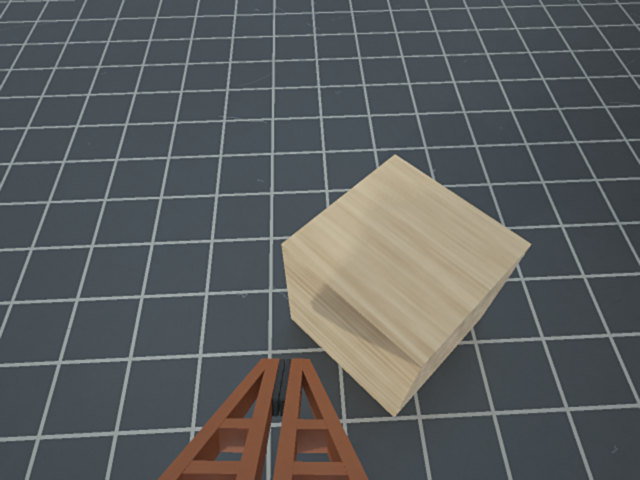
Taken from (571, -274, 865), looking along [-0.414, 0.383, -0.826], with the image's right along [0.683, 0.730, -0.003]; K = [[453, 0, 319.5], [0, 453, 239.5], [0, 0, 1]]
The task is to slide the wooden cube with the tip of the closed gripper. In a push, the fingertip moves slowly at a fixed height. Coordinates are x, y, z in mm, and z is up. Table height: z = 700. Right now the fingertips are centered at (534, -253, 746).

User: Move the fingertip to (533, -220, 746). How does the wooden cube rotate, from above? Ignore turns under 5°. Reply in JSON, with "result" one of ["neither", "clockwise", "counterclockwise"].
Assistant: {"result": "neither"}
